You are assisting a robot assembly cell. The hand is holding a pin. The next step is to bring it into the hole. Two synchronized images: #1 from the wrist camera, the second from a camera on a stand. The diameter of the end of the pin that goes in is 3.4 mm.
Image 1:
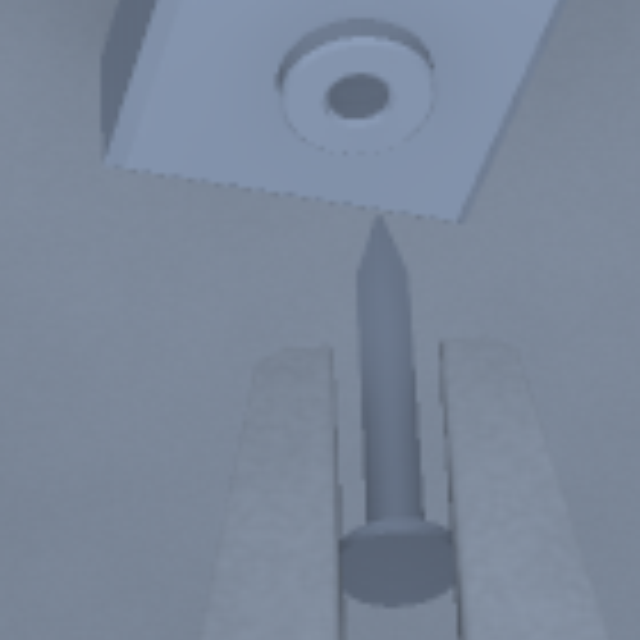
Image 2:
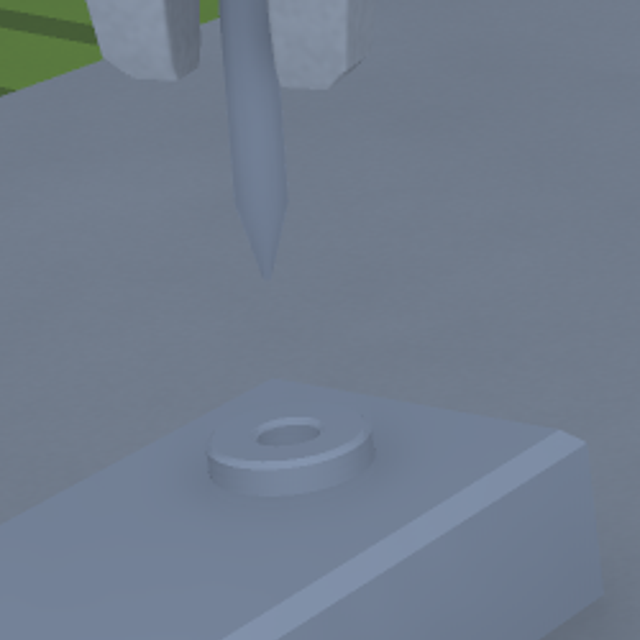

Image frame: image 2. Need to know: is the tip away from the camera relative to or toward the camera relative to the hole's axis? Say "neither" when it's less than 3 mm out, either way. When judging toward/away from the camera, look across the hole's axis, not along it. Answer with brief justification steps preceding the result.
Image 2: tip at [267, 278], hole at [287, 431]
Image 1: tip at [379, 218], hole at [358, 101]
Let g be the gap along the axis, d the offset away from image 2's camera, and s the offset to the right in image 2
s ≈ 0.2 mm
In image 2 it looks 9.9 mm out along the axis: 0.93 g + 0.37 d = 9.9
In image 1 it looks 7.8 mm out along the axis: 0.67 g + 0.7 d + 0.25 s = 7.8
Solving: g = 10.1 mm, d = 1.4 mm
Answer: neither
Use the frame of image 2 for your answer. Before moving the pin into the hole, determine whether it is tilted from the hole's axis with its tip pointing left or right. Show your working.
Tip at [267, 278]
10 mm back along its center line: [255, 128]
If it were straight, that would be at [244, 130]
The difference has a component of 11.4 px right
At about 16.08 px/mm, that's 11.4 / 16.08 = 0.7 mm
Its rear end leans asin(0.7 / 10) = 4° that way, so its tip points left
Answer: left
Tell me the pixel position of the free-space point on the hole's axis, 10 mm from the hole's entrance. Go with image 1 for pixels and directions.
[372, 203]
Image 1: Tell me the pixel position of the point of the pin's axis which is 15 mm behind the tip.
[388, 397]
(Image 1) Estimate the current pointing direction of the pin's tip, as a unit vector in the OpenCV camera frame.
[-0.08, -0.73, 0.68]
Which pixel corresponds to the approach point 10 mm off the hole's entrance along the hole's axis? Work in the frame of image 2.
[266, 288]
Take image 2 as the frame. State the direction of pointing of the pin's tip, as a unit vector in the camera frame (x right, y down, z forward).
[-0.02, 0.91, 0.40]
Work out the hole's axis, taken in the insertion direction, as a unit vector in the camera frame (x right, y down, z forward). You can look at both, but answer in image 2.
[0.04, 0.90, 0.44]
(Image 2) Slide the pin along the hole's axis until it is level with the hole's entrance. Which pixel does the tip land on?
[289, 423]
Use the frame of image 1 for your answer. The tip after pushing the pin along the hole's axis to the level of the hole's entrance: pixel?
[364, 114]
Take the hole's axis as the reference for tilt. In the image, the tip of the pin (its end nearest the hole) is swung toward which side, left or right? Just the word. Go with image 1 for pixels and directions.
right
